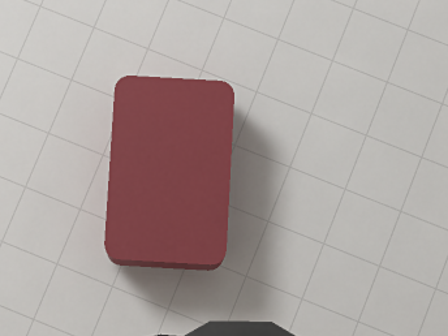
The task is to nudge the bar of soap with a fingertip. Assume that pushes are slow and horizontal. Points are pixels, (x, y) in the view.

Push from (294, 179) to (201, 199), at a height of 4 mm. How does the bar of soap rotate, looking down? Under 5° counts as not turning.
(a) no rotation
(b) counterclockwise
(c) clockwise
c

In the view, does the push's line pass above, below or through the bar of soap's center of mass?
Below it
